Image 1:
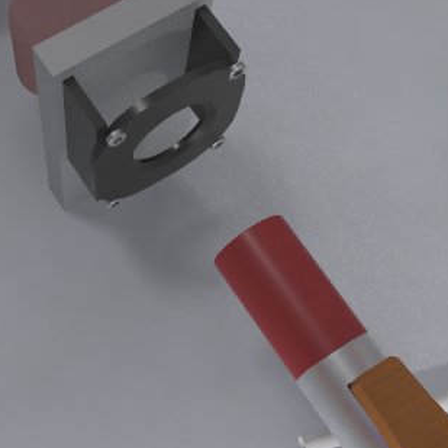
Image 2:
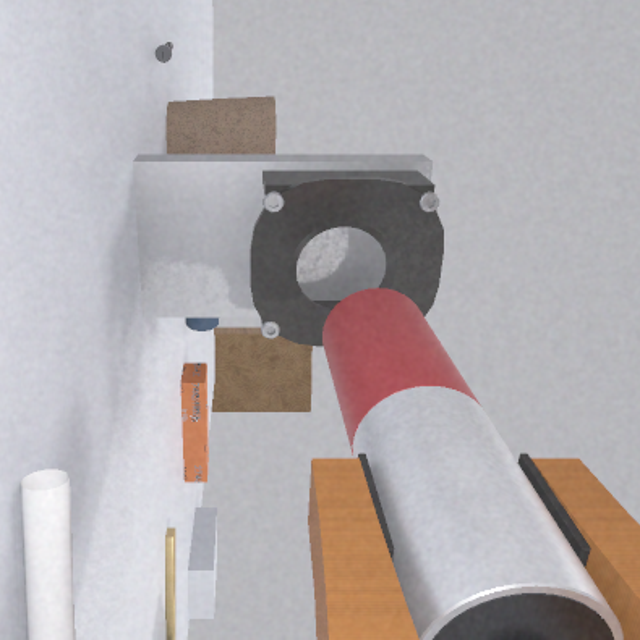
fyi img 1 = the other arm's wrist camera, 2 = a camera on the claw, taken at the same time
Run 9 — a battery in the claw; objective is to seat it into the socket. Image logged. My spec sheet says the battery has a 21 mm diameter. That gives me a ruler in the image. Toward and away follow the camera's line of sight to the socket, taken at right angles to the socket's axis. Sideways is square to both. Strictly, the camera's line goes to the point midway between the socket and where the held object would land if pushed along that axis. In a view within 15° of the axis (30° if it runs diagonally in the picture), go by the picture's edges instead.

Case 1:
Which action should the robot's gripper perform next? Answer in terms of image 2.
It's lined up and straight, so push it straight in.

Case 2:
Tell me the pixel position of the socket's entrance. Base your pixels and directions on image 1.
(173, 137)

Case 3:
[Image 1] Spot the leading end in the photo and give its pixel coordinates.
(247, 239)

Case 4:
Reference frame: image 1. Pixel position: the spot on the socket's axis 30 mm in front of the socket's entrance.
(238, 227)

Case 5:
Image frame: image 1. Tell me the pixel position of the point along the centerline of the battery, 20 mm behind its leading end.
(293, 303)

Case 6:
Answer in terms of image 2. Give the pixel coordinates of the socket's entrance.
(342, 271)

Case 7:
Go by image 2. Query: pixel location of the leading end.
(373, 333)

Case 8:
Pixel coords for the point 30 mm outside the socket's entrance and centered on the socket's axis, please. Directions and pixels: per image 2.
(365, 325)

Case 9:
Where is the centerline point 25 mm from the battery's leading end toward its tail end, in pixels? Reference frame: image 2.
(403, 403)

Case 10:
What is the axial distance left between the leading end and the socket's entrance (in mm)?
34.2

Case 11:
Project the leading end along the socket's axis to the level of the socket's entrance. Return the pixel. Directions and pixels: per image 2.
(345, 270)

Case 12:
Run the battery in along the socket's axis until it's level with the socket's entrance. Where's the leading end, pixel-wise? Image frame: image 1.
(172, 136)
